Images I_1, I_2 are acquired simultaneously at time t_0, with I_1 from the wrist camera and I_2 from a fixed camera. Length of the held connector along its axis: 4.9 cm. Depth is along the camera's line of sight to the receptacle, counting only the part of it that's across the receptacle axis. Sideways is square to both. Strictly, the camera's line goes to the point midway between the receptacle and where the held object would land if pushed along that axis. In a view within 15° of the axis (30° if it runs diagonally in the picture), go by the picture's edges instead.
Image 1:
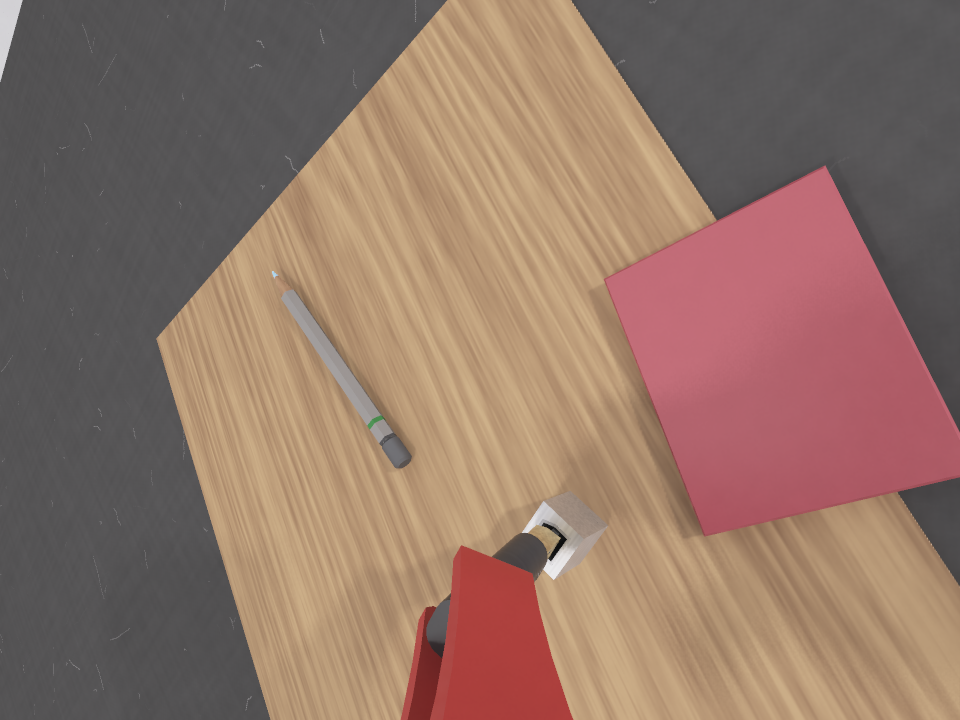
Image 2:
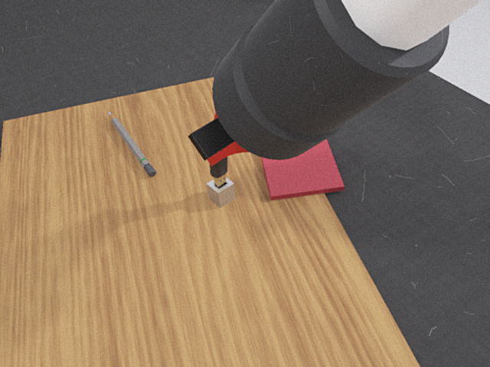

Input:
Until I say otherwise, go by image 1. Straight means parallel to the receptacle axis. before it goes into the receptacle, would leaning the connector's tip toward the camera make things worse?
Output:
no

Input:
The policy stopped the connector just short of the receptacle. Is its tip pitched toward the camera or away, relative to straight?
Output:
Its tip is pitched away from the camera.

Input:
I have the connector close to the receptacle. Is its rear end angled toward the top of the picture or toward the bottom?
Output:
Bottom

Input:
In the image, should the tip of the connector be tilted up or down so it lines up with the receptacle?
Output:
down

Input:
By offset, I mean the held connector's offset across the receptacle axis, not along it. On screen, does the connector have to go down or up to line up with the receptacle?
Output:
Down

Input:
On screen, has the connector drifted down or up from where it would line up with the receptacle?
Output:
Up
